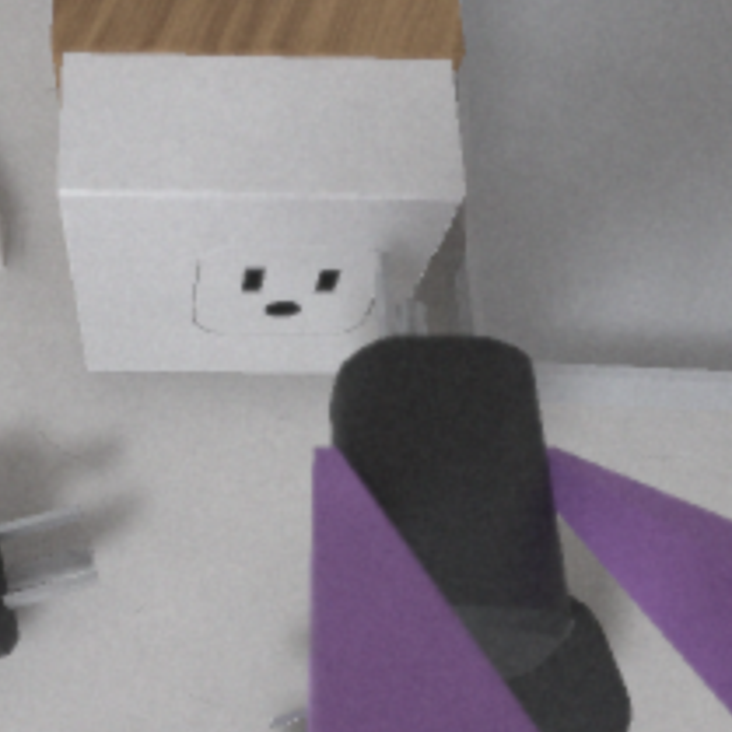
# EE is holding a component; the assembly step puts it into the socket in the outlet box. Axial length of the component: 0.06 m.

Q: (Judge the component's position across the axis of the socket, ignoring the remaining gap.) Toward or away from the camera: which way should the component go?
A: Away from the camera
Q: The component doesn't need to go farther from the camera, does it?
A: Yes, it does.
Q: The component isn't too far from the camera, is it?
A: No, it isn't.
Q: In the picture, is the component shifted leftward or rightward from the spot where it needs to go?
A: It's shifted rightward.
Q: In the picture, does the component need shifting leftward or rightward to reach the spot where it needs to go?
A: It needs shifting leftward.
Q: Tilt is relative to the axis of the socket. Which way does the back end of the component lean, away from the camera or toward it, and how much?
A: Toward the camera, 10 degrees.
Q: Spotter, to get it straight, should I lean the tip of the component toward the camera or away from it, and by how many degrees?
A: Toward the camera, 10°
